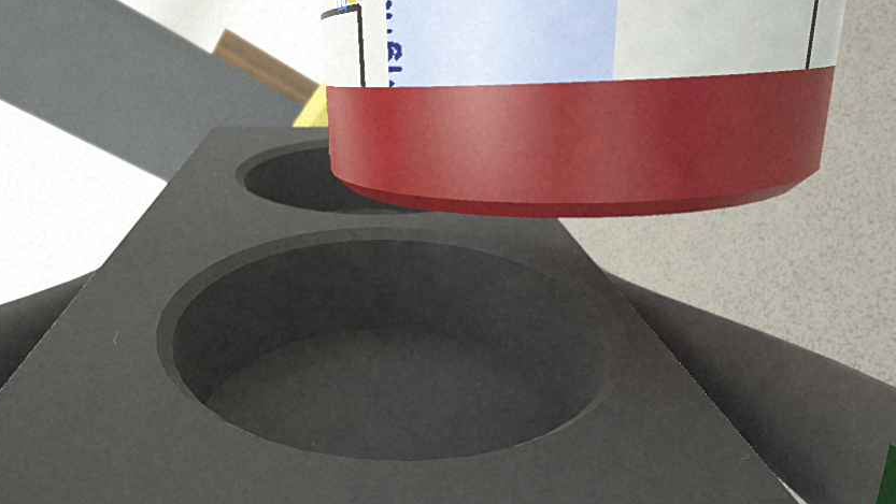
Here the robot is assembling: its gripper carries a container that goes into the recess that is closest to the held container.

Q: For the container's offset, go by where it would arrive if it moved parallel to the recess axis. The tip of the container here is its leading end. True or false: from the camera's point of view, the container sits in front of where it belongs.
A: False

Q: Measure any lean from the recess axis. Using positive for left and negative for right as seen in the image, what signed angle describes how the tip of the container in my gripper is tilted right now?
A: -4.5°

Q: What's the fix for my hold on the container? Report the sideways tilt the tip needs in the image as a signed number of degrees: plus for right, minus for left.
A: -4.5°

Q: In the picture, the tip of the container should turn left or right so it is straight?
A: left

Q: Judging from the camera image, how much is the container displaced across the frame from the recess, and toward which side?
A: 22.6 mm toward the right

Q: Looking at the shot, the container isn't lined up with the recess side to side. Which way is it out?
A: Right

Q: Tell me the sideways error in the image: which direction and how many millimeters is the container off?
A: Right, 22.6 mm

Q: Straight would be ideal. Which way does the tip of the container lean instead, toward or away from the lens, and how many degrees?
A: Toward the lens, 6.7°

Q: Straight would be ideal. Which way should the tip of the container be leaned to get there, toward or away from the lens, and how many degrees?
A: Away from the lens, 6.7°
